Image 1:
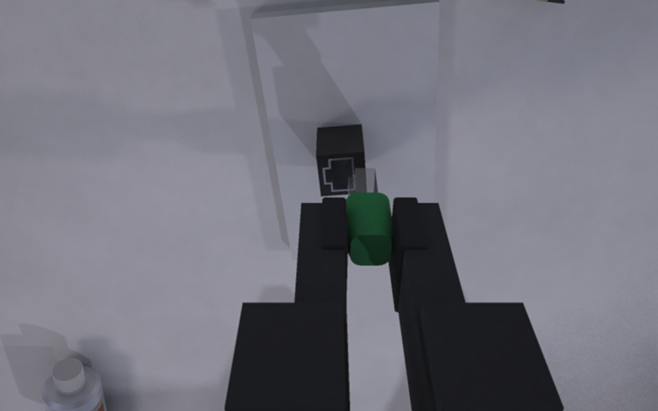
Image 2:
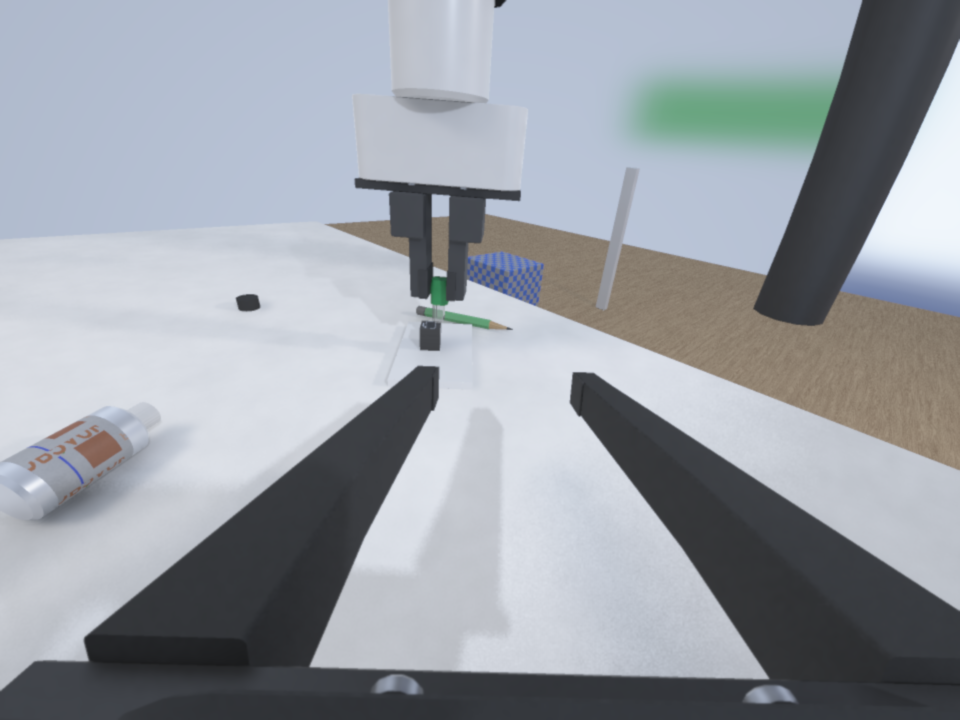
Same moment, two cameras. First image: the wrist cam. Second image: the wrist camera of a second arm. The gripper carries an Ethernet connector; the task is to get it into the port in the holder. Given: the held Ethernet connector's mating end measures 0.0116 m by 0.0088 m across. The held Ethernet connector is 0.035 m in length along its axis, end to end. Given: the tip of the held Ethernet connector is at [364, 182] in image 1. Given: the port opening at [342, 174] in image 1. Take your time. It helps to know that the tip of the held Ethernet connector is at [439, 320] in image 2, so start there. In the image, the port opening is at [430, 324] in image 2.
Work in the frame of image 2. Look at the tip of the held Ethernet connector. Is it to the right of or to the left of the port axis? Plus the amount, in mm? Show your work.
Tip at [439, 320], port at [430, 324]
Gap along the axis ≈ 4.8 mm
Pushed straight in, it lands at [439, 325]
Its miss has a component of 9.0 px to the right
Scale that way ≈ 1.23 px/mm
Offset = 9.0 / 1.23 = 7.3 mm
Answer: 7.3 mm right
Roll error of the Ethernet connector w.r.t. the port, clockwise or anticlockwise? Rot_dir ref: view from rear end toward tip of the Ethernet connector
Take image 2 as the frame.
Clockwise
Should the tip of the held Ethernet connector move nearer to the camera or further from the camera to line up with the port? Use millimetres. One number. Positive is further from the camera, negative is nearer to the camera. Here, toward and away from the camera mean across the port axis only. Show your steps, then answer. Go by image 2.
Image 2: tip at [439, 320], port at [430, 324]
Image 1: tip at [364, 182], port at [342, 174]
Let g be the gap along the axis, d the offset away from image 2's camera, and s the offset to the right in image 2
s ≈ 7.3 mm
In image 2 it looks 3.9 mm out along the axis: 0.92 g + 0.4 d - 0.01 s = 3.9
In image 1 it looks 2.8 mm out along the axis: 0.55 g - 0.83 d - 0.1 s = 2.8
Solving: g = 4.8 mm, d = -1.1 mm
Answer: +1.1
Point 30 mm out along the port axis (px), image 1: [344, 229]
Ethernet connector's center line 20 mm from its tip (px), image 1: [367, 219]
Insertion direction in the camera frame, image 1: [0.00, -0.59, 0.80]
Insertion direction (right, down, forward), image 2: [-0.07, 0.87, 0.48]
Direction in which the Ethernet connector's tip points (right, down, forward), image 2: [-0.07, 0.87, 0.48]
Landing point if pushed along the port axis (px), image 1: [363, 174]
